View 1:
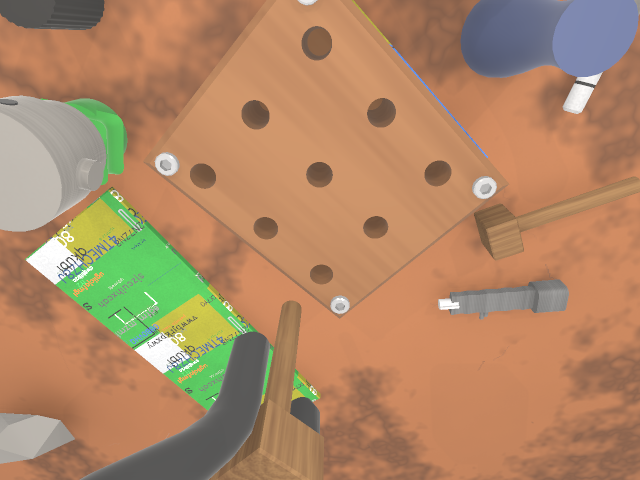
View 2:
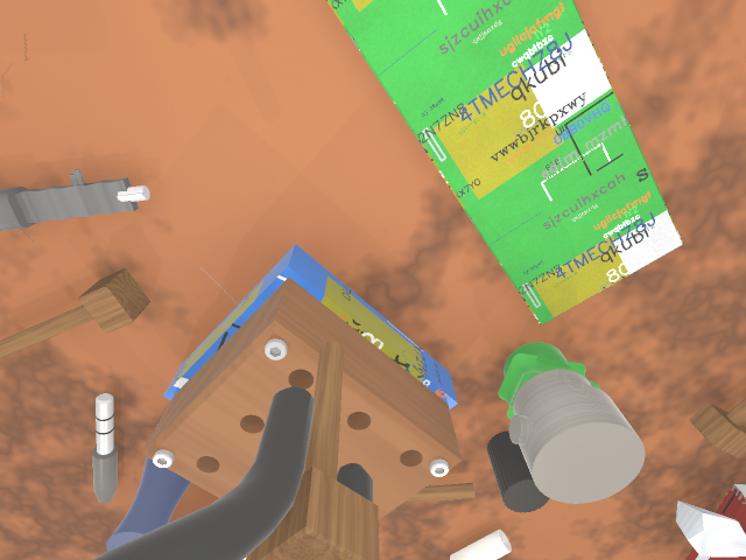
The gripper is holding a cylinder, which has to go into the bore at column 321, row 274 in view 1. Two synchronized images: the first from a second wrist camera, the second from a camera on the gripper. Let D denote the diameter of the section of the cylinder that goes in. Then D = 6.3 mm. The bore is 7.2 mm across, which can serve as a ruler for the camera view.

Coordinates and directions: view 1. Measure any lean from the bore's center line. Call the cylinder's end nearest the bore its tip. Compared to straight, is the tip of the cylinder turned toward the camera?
No
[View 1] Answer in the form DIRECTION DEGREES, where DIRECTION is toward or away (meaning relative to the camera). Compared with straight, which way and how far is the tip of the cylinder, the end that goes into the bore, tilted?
away 2
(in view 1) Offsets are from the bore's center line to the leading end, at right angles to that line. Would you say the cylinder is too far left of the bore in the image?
Yes
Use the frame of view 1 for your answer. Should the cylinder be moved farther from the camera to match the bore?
No
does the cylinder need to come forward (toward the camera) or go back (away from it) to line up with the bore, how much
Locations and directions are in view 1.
forward, 12 mm
